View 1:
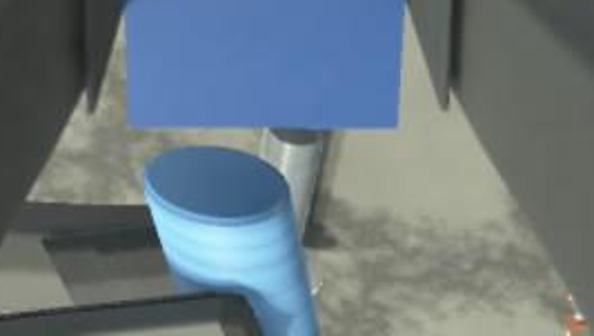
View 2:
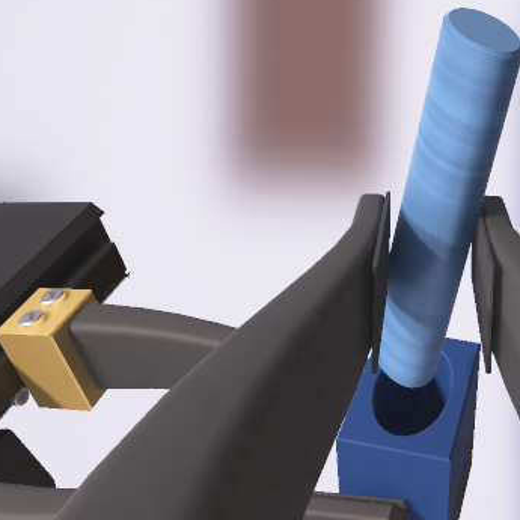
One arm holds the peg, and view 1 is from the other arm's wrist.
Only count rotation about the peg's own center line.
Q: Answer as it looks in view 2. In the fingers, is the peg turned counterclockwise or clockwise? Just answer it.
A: Counterclockwise
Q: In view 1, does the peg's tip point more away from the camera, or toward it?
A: Toward
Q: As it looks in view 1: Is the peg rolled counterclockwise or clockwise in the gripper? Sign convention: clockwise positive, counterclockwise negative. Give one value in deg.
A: 11
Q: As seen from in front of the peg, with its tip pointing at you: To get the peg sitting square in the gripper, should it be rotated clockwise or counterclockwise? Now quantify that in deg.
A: 11° counterclockwise
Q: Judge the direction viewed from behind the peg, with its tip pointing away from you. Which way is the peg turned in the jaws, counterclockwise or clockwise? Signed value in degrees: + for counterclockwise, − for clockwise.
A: 11
